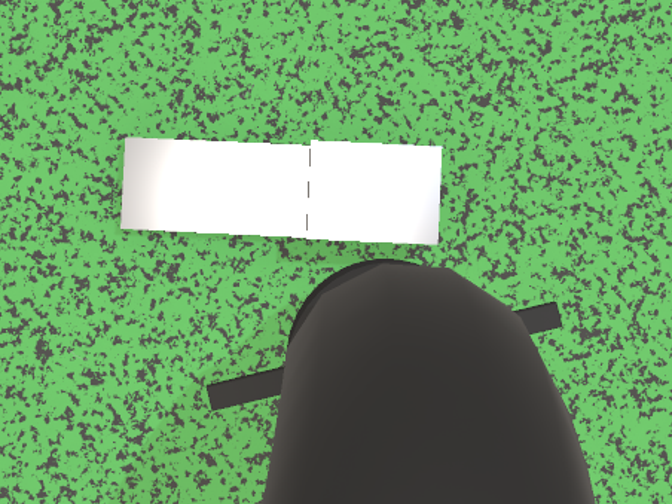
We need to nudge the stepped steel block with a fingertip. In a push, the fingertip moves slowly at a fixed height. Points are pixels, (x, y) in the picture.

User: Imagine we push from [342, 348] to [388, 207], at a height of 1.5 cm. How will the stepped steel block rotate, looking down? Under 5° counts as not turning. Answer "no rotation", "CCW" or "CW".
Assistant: CCW
